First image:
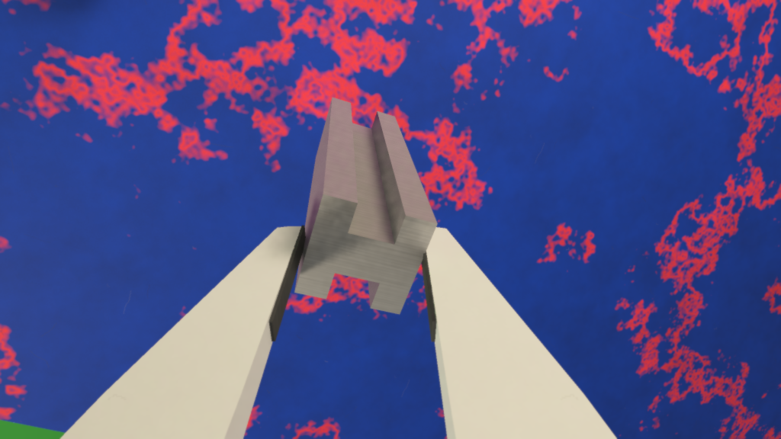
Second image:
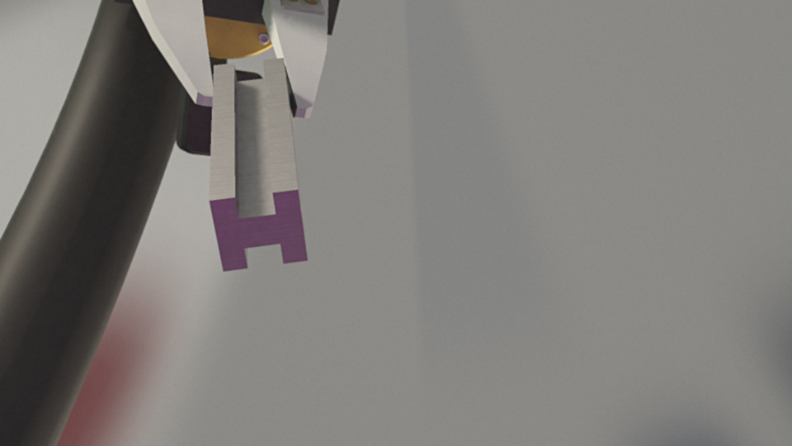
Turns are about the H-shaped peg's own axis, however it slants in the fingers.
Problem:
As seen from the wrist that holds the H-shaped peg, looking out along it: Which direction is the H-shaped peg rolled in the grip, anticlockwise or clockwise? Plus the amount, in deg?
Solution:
Clockwise, 17.8 degrees

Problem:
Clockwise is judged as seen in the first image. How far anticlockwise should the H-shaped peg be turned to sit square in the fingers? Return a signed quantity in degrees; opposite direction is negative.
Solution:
+17.8

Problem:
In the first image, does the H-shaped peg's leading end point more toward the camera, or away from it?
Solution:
Away
